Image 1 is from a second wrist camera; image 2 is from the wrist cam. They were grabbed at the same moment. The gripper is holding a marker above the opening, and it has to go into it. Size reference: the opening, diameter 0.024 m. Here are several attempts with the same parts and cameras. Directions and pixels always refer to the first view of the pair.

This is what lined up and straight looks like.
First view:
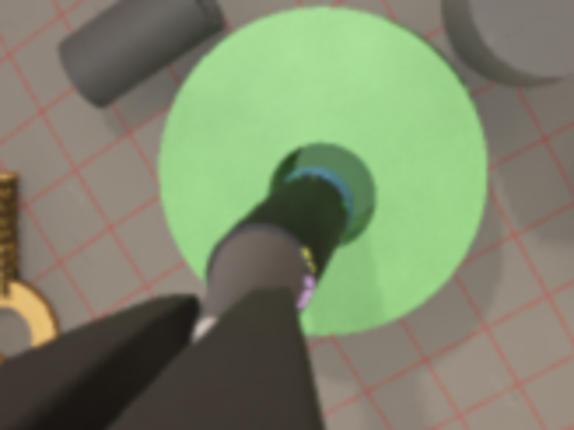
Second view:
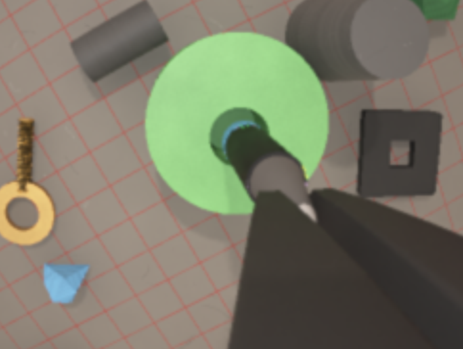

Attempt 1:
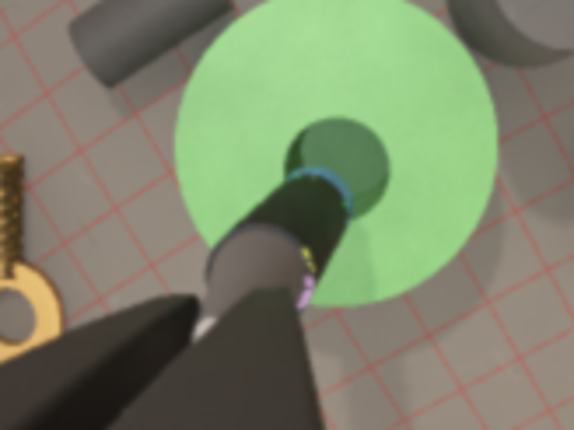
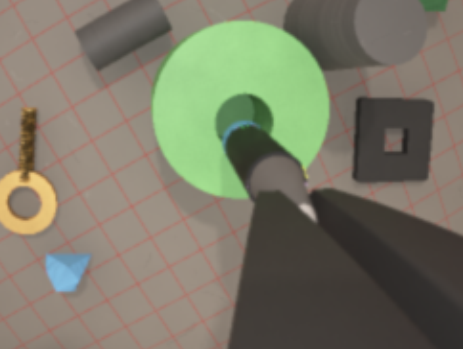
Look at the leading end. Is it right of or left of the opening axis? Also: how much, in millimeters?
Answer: 3 mm left

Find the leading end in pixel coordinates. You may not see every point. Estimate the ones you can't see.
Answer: (315, 205)

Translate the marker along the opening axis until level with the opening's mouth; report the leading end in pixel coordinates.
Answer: (322, 192)

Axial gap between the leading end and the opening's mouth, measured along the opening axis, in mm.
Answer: Can't tell exactly from this far: roughly 0 to 20 mm. A closer look would settle it.

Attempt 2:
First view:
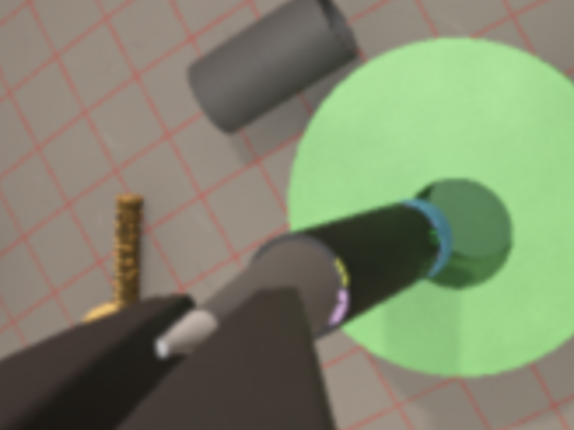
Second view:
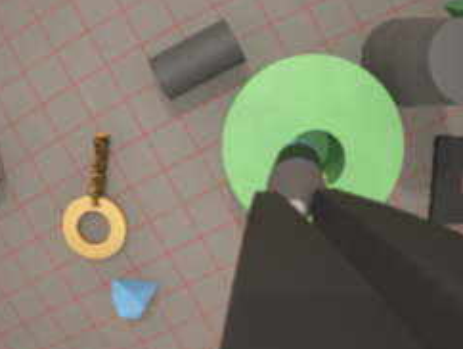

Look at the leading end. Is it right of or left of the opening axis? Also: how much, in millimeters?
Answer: 8 mm left

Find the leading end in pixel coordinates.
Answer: (414, 238)

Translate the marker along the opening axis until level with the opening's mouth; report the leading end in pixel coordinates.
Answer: (420, 232)

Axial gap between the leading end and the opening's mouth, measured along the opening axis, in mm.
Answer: Can't tell exactly from this far: roughly 0 to 11 mm. A closer look would settle it.
